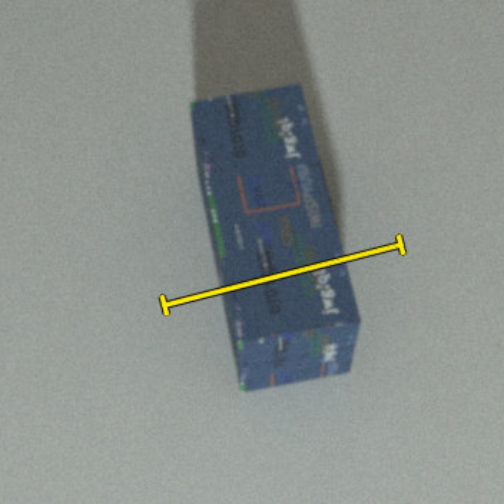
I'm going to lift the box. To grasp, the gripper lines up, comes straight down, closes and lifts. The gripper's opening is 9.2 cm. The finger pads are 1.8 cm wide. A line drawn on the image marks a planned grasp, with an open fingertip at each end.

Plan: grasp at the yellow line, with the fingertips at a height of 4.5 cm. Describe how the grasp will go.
It's held firmly, and lifts cleanly.
